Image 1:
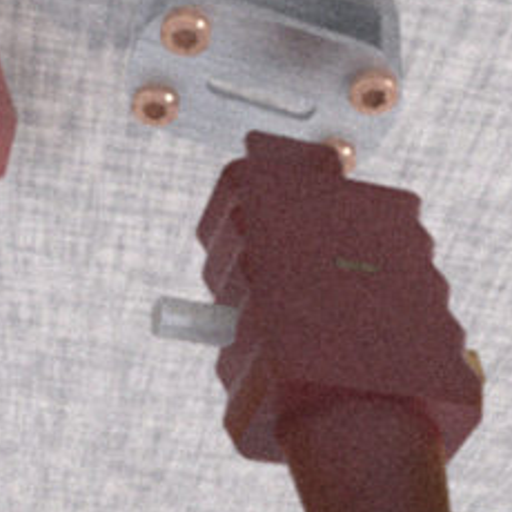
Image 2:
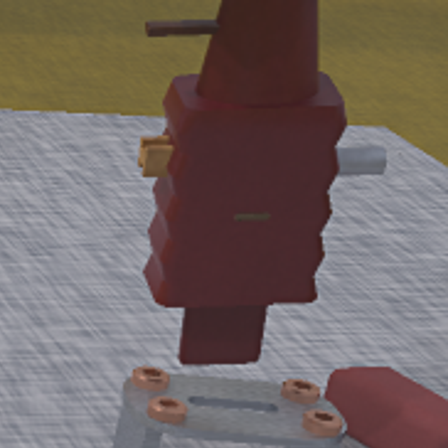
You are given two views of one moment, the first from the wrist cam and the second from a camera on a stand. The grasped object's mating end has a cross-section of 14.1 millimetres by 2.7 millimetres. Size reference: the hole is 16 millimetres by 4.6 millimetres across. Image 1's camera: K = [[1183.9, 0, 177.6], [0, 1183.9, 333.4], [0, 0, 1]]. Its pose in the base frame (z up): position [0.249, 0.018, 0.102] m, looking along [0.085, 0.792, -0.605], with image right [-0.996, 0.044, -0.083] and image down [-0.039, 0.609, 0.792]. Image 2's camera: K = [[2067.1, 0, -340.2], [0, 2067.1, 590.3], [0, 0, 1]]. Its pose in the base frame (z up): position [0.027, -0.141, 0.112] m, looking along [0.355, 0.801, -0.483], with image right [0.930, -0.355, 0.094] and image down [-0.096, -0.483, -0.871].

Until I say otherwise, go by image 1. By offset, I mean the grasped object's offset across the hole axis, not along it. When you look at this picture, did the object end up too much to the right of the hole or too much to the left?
right

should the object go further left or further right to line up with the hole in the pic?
further left

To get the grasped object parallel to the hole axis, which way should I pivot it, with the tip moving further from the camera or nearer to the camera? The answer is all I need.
Nearer

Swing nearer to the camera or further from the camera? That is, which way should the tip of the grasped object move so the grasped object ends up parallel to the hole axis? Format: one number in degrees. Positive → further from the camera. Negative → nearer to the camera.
-5

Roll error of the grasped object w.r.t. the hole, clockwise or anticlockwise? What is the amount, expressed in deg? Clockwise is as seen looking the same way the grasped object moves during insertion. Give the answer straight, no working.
0 degrees

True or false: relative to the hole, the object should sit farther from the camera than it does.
False

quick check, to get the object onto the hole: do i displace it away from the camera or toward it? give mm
toward the camera, 2 mm

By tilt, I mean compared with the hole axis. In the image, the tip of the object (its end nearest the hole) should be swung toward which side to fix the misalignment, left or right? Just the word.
right

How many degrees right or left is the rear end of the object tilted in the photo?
10° right.

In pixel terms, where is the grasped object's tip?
(290, 145)

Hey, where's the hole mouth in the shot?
(262, 96)

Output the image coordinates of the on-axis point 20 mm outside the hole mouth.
(256, 200)

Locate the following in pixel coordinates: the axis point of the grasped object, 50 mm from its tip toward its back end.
(359, 435)

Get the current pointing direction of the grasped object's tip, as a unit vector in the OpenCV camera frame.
[-0.09, -0.73, 0.67]

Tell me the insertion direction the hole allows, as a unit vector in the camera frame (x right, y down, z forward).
[0.08, -0.79, 0.60]

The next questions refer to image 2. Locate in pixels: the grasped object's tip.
(218, 360)

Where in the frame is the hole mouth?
(233, 404)

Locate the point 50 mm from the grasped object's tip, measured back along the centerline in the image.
(257, 88)

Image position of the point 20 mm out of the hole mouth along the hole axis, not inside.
(260, 297)

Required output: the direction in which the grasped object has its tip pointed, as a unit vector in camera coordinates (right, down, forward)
[0.04, 0.80, 0.60]

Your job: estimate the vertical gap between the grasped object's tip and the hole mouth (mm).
8 mm

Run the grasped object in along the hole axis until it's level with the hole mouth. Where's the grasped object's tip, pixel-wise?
(208, 402)

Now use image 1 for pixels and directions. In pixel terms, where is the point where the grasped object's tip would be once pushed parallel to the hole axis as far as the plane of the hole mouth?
(292, 106)
